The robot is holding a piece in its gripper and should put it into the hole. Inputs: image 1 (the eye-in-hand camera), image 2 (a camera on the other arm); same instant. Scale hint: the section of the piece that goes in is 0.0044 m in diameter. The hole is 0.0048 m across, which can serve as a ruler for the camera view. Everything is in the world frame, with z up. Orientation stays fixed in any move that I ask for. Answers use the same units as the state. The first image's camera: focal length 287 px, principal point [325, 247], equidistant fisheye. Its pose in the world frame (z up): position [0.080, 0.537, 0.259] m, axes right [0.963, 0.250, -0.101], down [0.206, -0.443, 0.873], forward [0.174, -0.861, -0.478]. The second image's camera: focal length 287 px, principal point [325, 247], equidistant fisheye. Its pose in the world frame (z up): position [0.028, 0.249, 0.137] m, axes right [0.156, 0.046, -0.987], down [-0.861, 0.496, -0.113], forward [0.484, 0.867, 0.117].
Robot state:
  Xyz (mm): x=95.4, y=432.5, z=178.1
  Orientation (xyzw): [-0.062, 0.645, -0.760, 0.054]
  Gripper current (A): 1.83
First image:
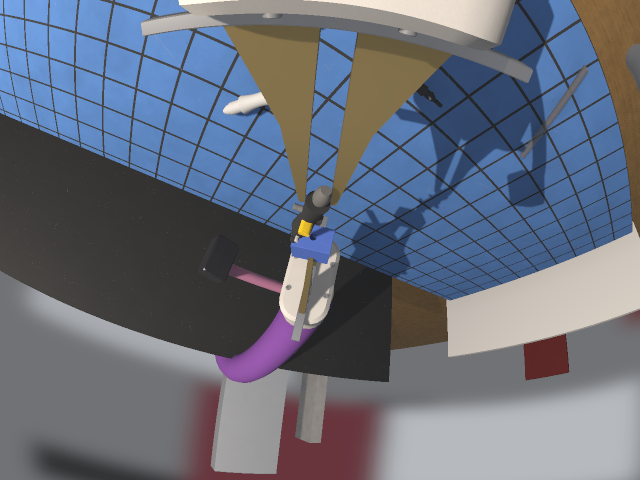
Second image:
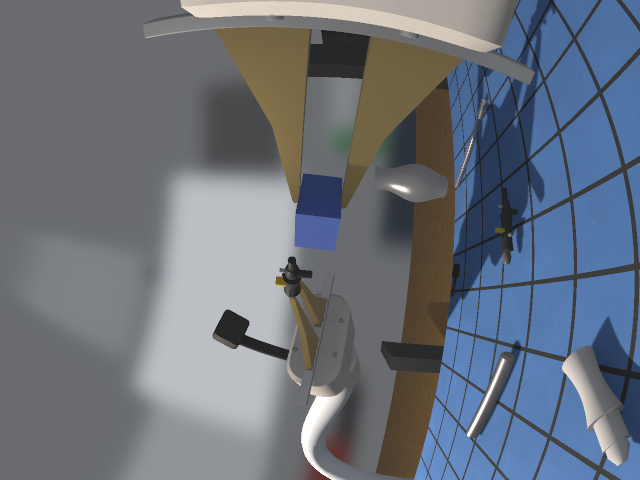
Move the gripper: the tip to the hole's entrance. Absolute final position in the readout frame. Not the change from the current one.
x=109.5, y=421.1, z=166.4
